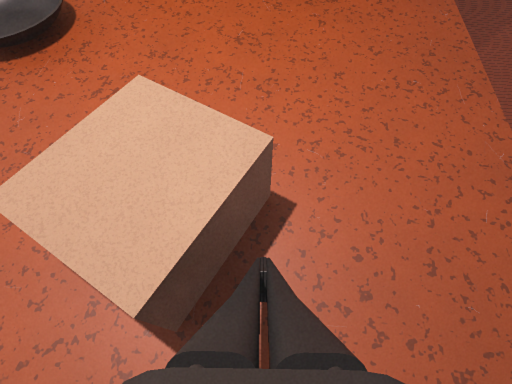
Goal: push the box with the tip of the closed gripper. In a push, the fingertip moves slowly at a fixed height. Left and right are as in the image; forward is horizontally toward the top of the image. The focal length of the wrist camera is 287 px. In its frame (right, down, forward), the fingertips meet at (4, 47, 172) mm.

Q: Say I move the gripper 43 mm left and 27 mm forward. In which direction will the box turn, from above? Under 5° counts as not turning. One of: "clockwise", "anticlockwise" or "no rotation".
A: no rotation
